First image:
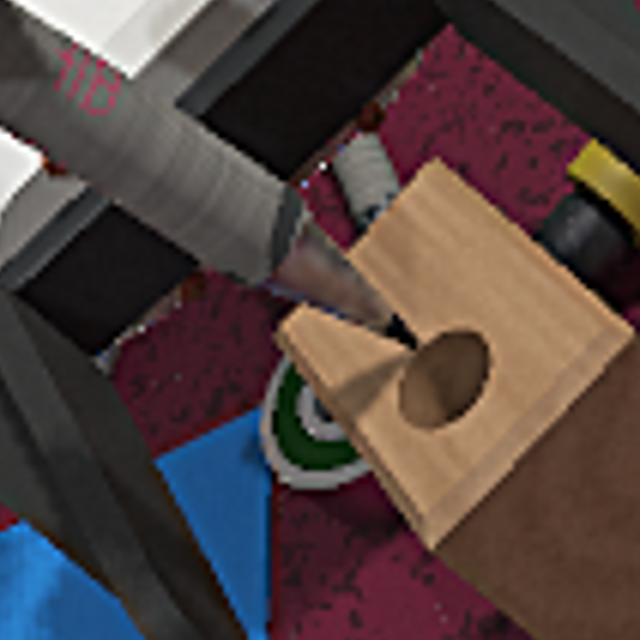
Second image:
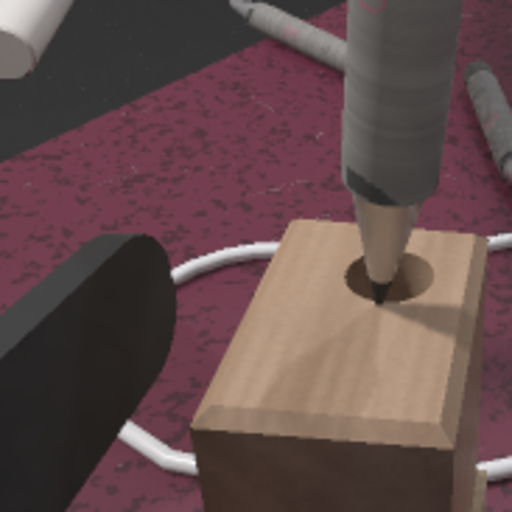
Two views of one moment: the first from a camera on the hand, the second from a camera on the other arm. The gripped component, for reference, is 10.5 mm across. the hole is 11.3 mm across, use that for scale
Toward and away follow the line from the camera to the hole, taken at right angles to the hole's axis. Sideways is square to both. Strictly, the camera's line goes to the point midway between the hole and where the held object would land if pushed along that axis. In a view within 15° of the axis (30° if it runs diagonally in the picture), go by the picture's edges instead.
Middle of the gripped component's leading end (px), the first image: (416, 345)
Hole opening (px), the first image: (443, 379)
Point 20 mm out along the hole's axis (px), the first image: (325, 270)
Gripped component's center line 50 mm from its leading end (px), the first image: (19, 72)
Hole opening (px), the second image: (390, 275)
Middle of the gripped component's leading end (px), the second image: (378, 302)
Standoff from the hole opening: 0.3 mm
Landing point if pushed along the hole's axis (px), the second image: (379, 304)
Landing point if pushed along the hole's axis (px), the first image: (418, 346)

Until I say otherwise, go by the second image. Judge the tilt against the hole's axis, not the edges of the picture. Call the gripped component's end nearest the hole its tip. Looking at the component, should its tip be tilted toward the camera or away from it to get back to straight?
toward

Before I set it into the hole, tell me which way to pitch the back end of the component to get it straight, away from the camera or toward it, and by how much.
Away from the camera by 10.2°

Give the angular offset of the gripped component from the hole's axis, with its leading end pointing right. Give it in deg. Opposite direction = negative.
-4.5

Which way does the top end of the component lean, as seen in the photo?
Right

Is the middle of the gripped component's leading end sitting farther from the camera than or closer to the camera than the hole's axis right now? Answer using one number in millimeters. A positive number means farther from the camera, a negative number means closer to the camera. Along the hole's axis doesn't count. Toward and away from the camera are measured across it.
-5.9

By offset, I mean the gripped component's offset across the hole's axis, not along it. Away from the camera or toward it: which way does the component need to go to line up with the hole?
away
